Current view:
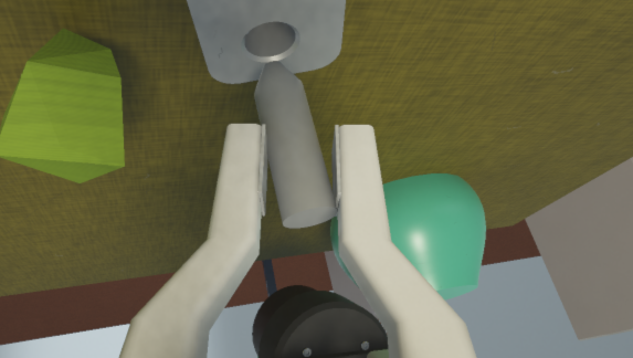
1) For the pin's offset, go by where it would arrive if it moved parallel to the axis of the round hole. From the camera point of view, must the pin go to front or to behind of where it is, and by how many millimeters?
To front, 7.4 mm
